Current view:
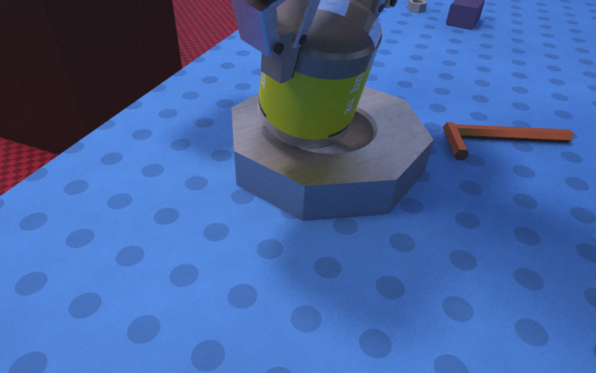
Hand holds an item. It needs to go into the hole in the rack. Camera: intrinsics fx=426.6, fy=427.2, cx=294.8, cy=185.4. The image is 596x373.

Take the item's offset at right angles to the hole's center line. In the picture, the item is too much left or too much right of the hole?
Too much left

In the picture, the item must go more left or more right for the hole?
More right

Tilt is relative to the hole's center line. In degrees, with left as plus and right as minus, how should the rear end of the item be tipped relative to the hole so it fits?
+8°

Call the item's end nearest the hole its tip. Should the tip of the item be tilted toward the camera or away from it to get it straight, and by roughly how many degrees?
Toward the camera, 14°

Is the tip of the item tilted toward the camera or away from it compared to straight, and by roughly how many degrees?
Away from the camera, 14°

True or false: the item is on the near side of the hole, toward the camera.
True

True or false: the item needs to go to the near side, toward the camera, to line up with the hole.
False

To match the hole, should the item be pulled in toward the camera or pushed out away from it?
Pushed out
